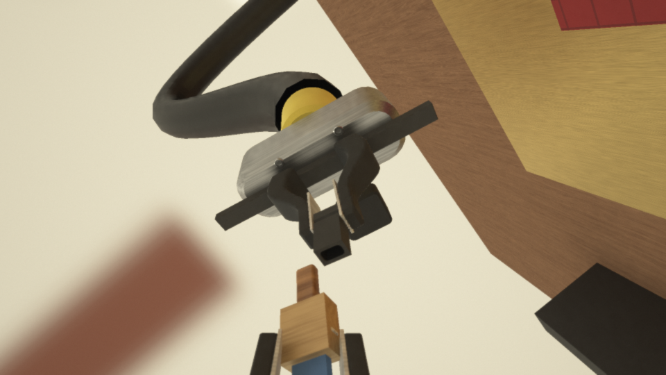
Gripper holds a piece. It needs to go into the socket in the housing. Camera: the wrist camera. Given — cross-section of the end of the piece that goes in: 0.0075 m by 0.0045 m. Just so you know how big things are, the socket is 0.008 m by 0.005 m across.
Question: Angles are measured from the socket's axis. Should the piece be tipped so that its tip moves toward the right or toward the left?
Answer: Its tip should move toward the right.
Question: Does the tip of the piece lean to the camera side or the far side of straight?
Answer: It leans to the camera side, by 7°.
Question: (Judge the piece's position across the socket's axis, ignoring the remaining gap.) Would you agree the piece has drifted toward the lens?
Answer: No
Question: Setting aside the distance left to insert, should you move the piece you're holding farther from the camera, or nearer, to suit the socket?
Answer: Nearer
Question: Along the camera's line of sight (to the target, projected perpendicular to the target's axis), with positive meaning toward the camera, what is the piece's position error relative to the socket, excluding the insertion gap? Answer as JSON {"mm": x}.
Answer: {"mm": -7}
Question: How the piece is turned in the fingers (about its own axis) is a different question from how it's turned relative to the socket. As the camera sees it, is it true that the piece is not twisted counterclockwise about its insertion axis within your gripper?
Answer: No
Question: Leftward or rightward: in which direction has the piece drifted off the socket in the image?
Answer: Leftward
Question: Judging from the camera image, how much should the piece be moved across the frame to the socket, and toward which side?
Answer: 9 mm toward the right
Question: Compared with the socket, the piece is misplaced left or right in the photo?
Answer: Left
